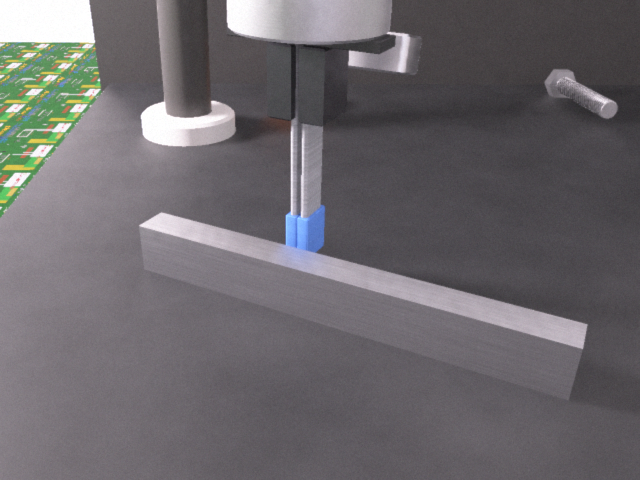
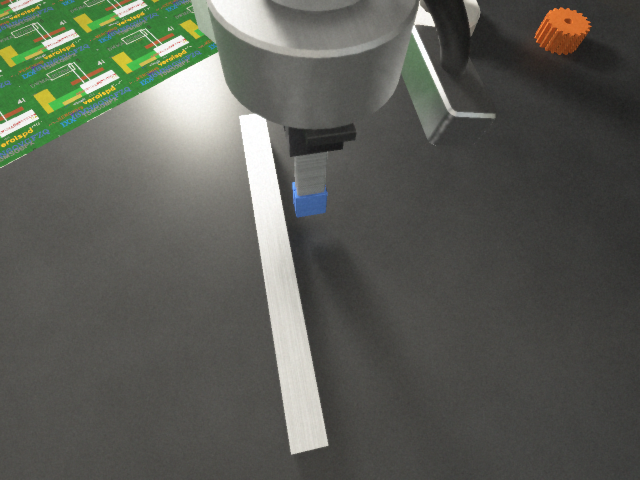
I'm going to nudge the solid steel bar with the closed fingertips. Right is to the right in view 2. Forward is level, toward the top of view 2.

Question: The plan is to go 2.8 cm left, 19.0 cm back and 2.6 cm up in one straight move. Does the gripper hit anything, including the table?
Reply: Yes.
